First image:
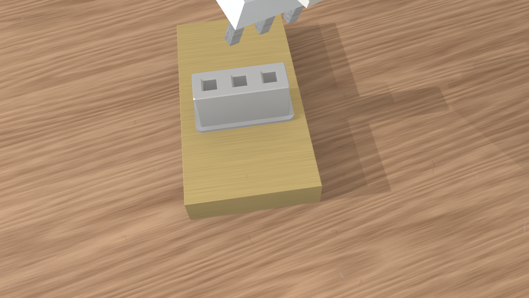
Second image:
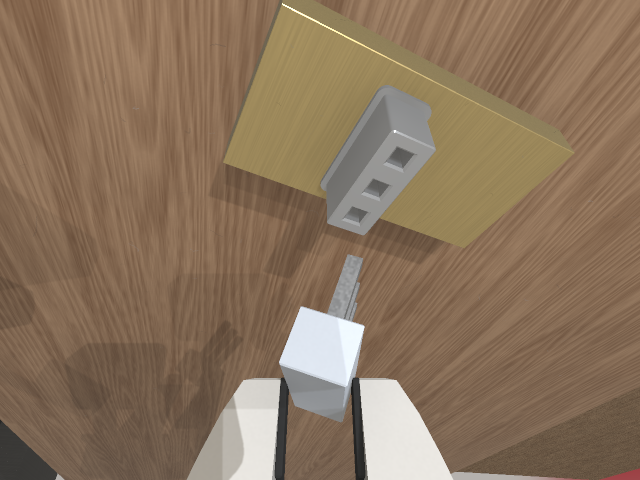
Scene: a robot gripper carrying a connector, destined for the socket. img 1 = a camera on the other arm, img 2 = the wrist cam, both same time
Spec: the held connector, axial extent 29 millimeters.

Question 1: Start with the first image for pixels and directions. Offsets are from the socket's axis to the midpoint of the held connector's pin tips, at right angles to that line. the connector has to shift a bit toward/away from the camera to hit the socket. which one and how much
away, 4.0 mm
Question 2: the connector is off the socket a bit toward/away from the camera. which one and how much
toward, 4.0 mm
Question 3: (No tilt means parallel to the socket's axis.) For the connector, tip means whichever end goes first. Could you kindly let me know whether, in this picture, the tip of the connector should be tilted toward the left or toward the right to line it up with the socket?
The tip should be tilted toward the right.
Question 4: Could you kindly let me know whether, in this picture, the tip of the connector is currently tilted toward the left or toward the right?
The tip is tilted toward the left.
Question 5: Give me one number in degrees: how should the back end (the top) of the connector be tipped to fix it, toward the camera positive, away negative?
-12.8°
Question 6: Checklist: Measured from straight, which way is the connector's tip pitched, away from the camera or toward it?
The tip is pitched 12.8° away from the camera.
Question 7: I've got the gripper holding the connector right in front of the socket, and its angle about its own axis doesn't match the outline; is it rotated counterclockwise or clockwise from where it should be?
It's rotated 25.6° counterclockwise from where it should be.
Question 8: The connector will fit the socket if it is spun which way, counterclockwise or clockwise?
clockwise
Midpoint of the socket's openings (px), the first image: [239, 79]
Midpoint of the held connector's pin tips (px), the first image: [261, 29]
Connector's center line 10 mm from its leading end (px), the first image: [269, 10]
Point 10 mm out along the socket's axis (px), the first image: [237, 61]
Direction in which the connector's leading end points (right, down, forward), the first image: [-0.26, 0.37, 0.89]
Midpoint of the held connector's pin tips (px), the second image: [352, 284]
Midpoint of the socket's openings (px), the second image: [376, 190]
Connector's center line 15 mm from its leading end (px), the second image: [334, 338]
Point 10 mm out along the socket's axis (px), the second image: [380, 214]
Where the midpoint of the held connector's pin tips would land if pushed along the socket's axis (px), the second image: [347, 206]
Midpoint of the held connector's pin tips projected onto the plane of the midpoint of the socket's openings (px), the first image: [264, 85]
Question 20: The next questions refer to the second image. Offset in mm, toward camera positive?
-5.2 mm
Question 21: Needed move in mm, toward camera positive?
5.2 mm
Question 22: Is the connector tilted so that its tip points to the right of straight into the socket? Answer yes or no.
yes
